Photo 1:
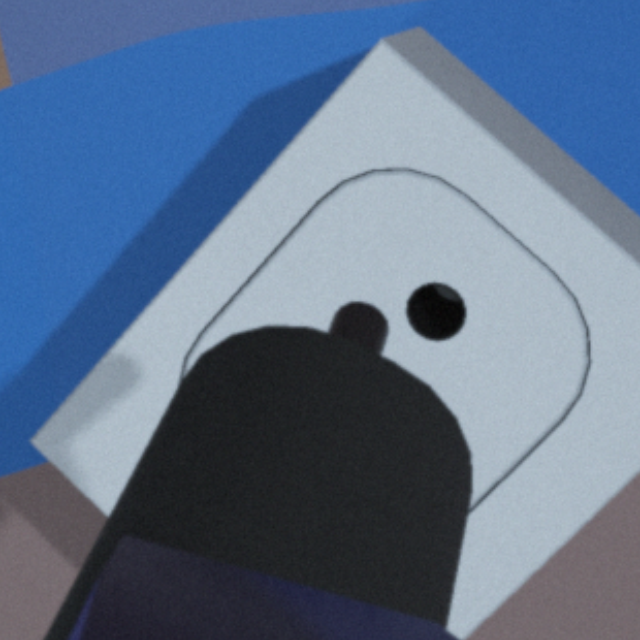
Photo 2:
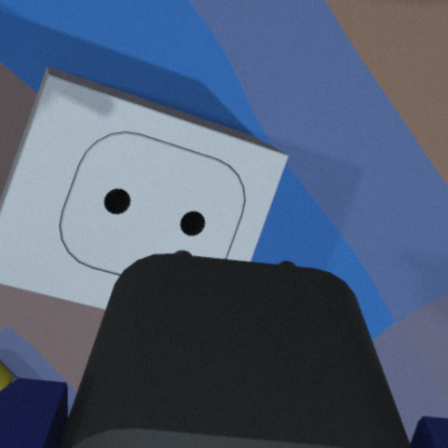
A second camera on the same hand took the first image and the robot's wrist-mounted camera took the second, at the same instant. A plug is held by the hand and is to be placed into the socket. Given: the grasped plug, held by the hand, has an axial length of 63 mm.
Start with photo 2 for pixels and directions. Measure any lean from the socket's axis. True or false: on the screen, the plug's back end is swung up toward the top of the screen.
False

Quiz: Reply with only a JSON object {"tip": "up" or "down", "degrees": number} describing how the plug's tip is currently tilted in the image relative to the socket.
{"tip": "up", "degrees": 5}

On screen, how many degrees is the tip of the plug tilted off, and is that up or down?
5°, up

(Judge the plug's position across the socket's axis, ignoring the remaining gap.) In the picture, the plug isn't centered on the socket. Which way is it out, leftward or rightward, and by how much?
Rightward, 8 mm

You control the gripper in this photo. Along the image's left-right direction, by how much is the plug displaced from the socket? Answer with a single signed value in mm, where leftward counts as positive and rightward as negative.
-8 mm

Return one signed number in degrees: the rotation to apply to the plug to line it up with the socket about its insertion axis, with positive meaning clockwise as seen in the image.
14

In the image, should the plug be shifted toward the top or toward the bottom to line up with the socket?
Toward the bottom

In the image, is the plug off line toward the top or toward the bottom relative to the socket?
Toward the top

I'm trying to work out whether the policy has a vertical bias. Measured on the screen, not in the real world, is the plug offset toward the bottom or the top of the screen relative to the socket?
Top

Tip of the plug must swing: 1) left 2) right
1

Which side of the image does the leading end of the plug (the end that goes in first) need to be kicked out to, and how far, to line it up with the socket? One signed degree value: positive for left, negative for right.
14°
